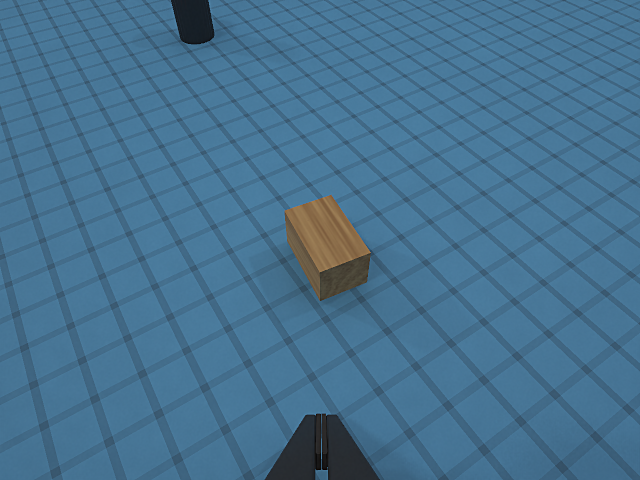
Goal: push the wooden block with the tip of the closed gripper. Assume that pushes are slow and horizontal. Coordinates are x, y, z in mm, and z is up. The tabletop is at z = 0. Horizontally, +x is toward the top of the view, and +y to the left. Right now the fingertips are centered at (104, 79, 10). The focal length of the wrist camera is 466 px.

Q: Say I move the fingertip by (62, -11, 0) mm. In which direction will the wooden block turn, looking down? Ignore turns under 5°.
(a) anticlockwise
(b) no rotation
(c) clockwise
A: a
